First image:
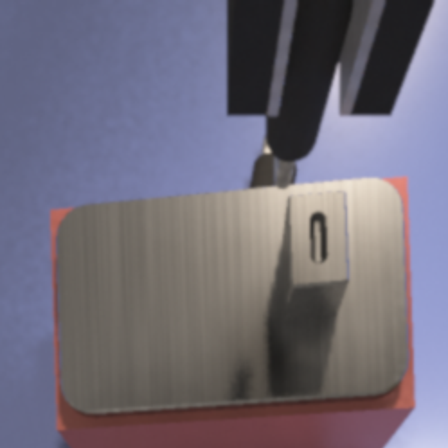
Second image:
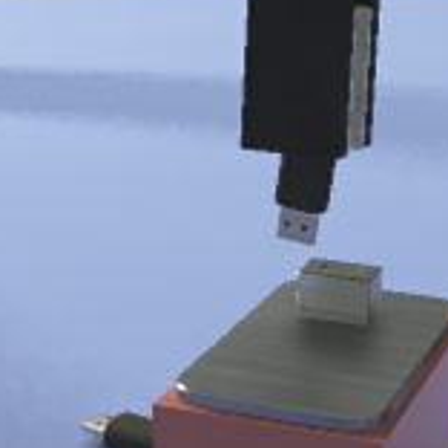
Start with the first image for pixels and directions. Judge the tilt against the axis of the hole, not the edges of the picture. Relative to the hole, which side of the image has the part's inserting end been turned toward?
Left

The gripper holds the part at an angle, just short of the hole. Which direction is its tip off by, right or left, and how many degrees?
Left, 5 degrees

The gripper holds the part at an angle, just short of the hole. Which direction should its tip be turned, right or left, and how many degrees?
Right, 5 degrees

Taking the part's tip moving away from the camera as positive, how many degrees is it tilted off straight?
6°

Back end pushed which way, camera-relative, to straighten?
Away from the camera.

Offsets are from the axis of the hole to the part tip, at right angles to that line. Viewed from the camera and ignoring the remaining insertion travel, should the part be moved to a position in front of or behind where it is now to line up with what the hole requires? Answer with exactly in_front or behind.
in_front

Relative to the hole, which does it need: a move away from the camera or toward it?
toward

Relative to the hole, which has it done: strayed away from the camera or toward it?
away

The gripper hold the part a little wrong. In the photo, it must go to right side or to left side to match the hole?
Right side
